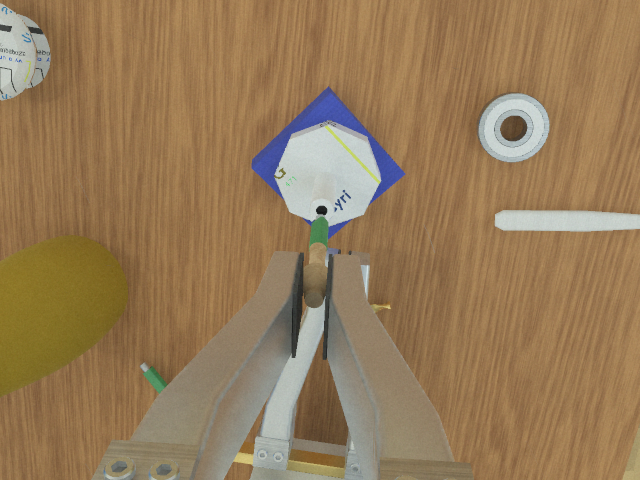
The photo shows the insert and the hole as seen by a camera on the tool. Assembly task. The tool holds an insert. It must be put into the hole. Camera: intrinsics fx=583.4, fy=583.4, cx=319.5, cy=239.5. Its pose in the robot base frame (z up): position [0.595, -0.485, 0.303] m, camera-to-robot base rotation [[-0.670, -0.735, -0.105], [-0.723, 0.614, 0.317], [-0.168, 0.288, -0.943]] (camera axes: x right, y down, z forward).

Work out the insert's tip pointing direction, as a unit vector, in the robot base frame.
[0.23, -0.04, -0.97]

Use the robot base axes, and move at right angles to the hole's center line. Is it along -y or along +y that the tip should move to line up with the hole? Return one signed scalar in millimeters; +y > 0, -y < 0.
0.1

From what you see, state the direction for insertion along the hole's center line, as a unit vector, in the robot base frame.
[0.17, 0.00, -0.98]

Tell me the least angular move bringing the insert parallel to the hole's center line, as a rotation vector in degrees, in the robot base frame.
[2, 3, 0]

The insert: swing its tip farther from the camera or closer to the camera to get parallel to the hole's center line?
farther

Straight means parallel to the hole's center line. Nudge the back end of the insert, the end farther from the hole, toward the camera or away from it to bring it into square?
Toward the camera

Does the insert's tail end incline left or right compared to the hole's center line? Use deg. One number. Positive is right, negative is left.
1

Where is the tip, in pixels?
(320, 218)

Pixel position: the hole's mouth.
(321, 210)

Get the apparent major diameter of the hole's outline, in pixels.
12 px

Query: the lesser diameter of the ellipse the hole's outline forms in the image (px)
11 px

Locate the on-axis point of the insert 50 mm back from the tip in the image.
(315, 281)

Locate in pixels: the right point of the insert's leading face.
(325, 219)

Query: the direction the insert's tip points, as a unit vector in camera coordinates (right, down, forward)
[0.04, -0.47, 0.88]

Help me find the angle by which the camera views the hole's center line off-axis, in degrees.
22 degrees

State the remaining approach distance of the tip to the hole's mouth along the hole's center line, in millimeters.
9.8 mm
